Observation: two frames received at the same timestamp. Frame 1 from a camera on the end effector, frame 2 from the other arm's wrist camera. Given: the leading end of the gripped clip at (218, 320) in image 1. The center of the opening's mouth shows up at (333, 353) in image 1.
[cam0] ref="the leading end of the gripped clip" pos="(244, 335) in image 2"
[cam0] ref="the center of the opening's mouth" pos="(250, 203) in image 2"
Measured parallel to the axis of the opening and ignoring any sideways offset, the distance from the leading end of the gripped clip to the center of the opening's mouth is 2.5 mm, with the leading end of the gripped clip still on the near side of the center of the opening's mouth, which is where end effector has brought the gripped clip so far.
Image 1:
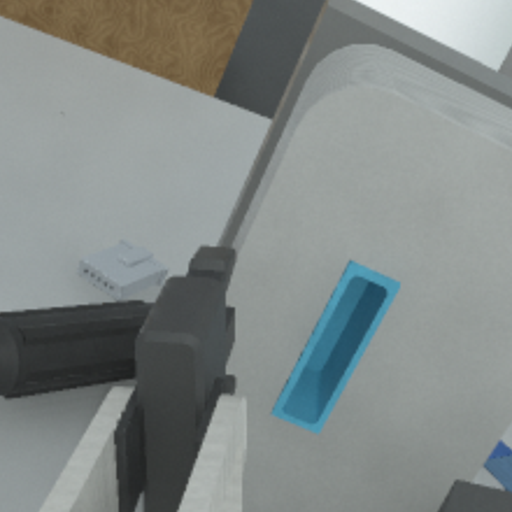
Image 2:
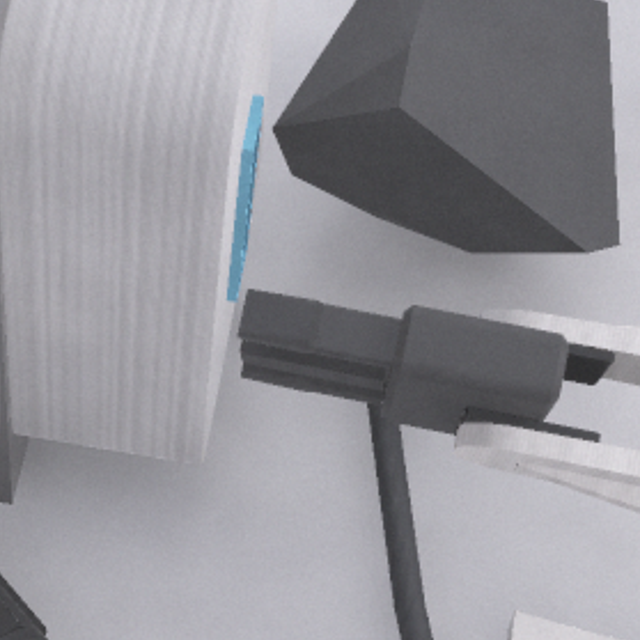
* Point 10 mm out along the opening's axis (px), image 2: (324, 215)
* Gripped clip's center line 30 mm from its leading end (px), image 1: (183, 411)

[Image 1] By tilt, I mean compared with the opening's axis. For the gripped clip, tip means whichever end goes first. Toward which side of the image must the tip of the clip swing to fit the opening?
Left

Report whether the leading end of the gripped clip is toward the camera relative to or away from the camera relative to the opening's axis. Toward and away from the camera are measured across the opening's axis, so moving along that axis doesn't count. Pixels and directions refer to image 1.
Toward

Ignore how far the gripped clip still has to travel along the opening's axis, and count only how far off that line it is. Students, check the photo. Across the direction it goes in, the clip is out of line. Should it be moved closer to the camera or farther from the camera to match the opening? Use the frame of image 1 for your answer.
Farther

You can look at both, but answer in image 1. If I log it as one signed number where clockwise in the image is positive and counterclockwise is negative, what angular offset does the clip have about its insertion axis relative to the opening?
-23°

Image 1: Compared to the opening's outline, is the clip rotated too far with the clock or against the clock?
against
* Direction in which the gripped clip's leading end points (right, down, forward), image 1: [0.08, -0.51, 0.86]
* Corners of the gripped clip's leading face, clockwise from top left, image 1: (198, 245), (236, 247), (235, 389), (201, 387)
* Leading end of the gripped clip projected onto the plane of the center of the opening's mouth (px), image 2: (225, 332)
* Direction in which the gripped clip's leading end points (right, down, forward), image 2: [-0.97, -0.20, 0.11]
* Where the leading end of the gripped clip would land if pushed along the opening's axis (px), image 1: (219, 313)
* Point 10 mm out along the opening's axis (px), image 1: (331, 382)
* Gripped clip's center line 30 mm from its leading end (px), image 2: (477, 381)

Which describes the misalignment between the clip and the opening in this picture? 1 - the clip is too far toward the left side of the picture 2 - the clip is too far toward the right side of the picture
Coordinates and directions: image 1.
1

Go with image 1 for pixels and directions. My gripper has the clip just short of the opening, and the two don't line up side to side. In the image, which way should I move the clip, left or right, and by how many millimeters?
Right, 19.9 mm

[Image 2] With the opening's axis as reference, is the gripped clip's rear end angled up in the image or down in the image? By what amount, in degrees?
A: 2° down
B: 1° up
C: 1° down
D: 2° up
A

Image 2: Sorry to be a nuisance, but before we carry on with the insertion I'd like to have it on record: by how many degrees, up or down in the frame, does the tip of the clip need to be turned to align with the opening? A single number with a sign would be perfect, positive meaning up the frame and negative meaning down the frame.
-2°
